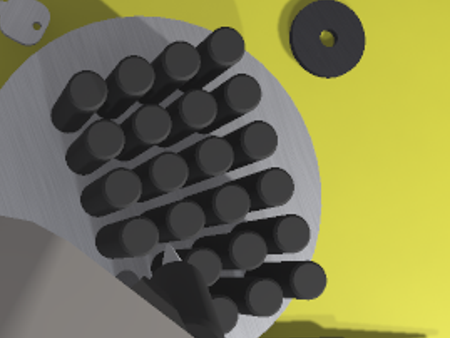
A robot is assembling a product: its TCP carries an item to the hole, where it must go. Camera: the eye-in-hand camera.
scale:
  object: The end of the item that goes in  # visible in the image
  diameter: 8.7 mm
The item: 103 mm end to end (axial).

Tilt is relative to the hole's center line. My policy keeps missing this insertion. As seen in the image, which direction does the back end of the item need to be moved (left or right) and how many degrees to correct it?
Right, 12 degrees
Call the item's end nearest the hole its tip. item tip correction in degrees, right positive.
-12
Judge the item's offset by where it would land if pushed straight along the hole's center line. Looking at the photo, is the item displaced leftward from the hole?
Yes
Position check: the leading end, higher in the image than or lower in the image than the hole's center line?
Higher
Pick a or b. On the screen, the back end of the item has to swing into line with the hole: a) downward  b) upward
b
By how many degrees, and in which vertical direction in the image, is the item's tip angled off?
12° up
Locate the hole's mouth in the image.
(126, 283)
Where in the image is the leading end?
(168, 246)
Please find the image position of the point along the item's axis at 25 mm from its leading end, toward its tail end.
(172, 264)
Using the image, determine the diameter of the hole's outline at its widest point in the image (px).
26
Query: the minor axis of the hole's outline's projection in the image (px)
25
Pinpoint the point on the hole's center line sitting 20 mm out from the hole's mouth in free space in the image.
(137, 283)
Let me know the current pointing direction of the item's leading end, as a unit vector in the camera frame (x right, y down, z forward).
[0.00, -0.16, 0.99]
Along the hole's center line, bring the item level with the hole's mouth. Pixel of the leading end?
(114, 253)
